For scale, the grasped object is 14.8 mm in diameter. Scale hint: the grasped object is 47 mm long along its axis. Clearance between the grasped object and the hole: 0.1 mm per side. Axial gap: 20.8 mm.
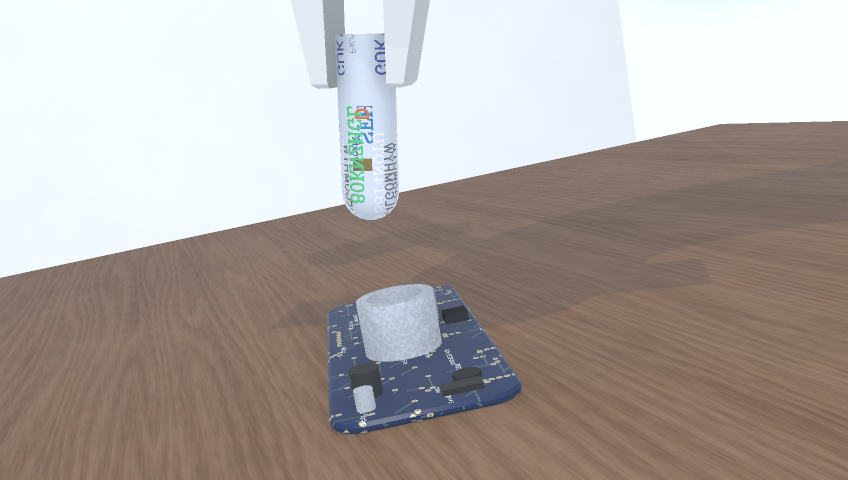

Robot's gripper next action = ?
Swing the grasped object's rear end 8 deg to the left and 3 deg further from the camera, pivoting on its leading end. Move the grasped object 2.1 mm to the right and 1.2 mm nearer to the camera. Then push it straight in.
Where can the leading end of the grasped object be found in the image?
(371, 219)
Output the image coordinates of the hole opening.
(394, 295)
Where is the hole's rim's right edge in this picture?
(422, 289)
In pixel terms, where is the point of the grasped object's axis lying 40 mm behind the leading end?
(365, 62)
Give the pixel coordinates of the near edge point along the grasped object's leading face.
(371, 220)
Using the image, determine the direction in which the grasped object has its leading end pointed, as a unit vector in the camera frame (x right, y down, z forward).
[0.02, 0.97, 0.23]
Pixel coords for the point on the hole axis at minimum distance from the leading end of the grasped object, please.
(379, 218)
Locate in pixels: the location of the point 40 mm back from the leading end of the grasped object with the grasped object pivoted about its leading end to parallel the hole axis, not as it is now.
(342, 64)
